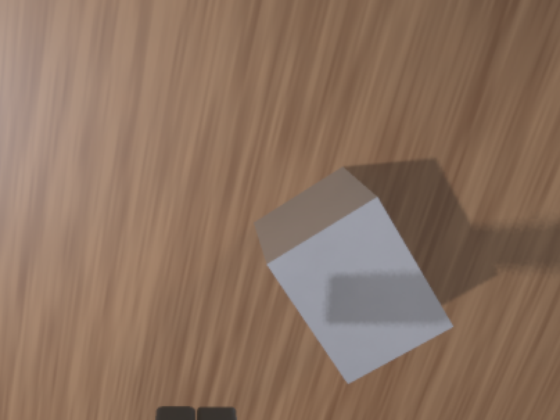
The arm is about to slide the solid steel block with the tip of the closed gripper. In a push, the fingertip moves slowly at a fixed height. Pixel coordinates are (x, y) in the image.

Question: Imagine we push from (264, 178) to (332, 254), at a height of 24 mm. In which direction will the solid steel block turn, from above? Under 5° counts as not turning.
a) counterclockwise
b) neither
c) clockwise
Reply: b
